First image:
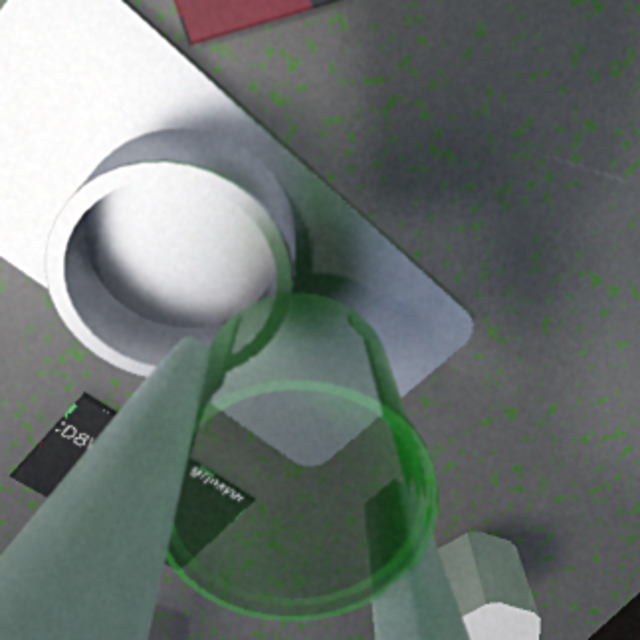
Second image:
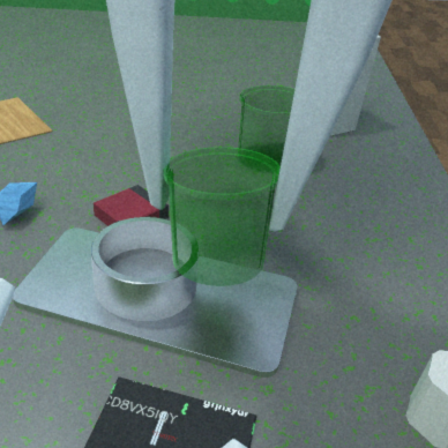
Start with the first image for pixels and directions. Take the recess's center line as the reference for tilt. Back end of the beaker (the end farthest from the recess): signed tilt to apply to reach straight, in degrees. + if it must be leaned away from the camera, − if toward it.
6.1°
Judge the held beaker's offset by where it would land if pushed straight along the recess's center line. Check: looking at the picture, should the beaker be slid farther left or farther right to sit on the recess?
Farther left
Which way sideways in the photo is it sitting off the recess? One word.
right
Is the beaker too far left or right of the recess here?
right
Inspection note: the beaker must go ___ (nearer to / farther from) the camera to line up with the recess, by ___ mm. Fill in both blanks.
Nearer to, 16 mm
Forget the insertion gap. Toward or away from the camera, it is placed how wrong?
Too far away from the camera
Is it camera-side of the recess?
No.
